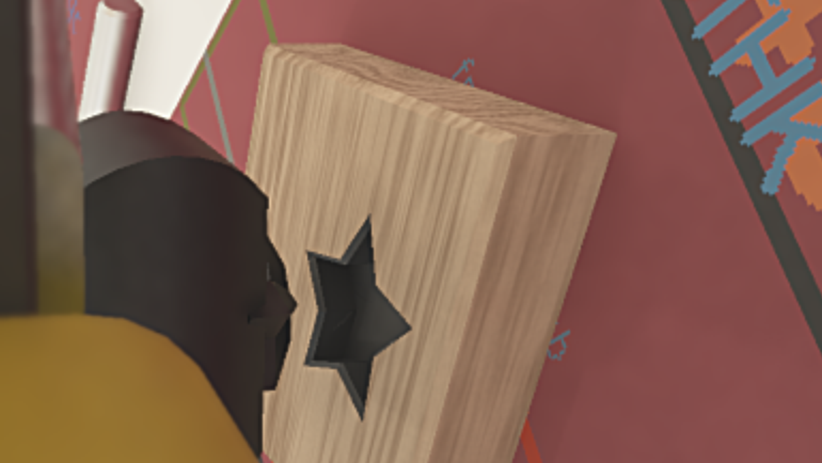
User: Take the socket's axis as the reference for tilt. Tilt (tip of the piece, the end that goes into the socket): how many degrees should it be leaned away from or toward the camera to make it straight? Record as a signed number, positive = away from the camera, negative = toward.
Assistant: 7°

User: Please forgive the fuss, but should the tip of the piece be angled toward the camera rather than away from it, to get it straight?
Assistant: No

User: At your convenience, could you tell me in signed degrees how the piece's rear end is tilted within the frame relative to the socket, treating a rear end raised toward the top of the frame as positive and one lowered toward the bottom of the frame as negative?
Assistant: -5°

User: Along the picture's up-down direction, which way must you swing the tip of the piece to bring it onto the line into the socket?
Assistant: Downward

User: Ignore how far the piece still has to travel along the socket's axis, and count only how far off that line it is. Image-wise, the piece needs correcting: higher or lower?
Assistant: Lower
